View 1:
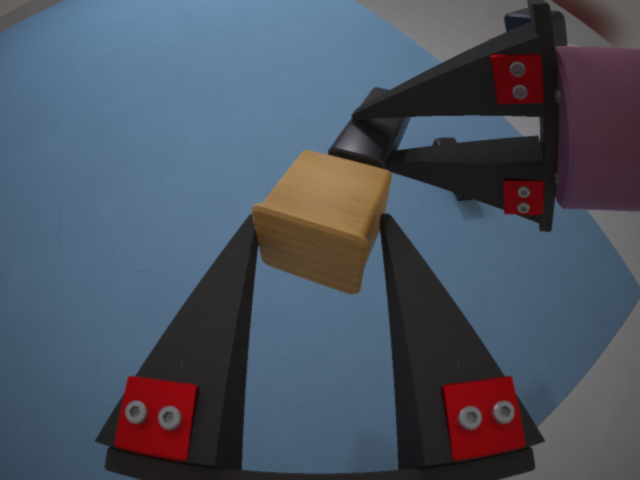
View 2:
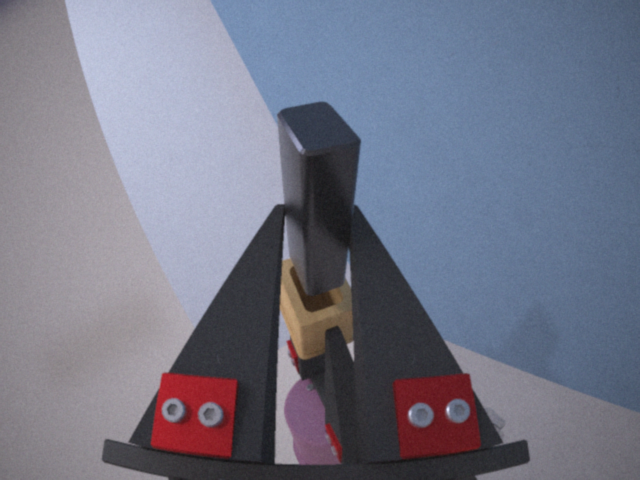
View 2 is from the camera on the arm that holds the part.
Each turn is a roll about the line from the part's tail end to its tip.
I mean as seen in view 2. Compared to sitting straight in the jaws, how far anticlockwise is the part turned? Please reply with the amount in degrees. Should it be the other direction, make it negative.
21.8

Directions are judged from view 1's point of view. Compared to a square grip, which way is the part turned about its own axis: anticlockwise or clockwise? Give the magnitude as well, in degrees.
Clockwise, 21.8°

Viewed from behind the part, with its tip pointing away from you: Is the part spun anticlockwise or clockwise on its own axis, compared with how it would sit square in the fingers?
Anticlockwise

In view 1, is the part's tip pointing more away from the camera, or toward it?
Toward

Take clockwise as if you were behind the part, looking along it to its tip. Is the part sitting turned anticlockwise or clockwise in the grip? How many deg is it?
Anticlockwise, 21.8°
